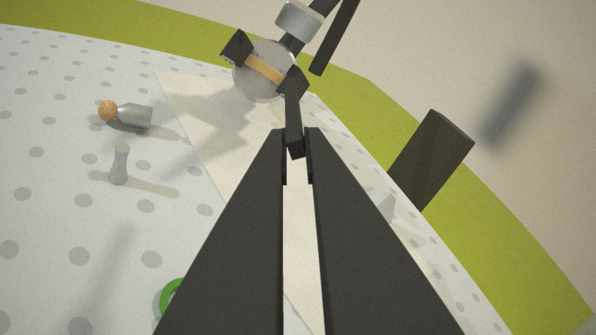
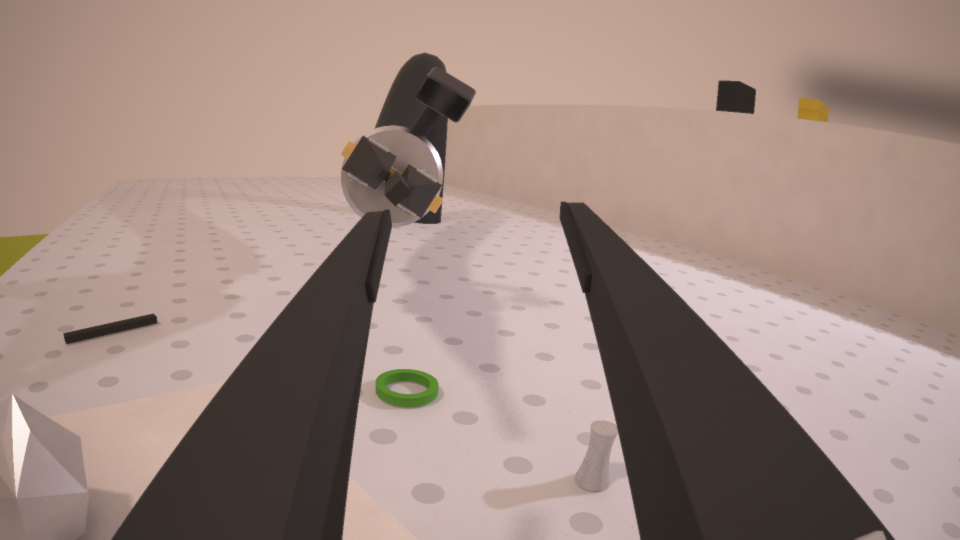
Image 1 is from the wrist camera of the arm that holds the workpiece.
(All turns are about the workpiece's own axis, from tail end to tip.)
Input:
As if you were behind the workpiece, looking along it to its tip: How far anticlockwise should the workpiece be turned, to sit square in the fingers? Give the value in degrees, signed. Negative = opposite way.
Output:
-14

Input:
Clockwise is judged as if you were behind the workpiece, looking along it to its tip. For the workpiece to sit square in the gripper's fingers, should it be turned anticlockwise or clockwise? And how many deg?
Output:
14° clockwise

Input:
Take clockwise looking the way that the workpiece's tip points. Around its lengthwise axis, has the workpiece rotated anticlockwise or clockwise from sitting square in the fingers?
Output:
anticlockwise

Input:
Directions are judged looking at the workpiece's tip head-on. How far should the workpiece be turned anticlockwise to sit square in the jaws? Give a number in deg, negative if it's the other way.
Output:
14
